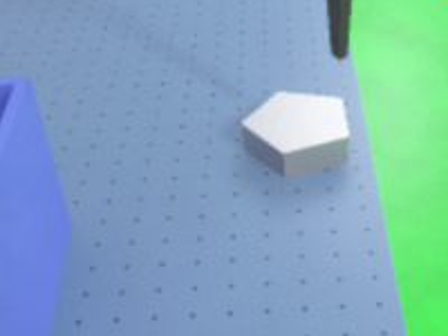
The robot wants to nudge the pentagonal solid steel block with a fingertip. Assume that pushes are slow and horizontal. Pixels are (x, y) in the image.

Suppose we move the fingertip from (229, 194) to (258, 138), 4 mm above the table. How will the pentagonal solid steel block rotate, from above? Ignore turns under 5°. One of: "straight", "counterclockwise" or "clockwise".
clockwise
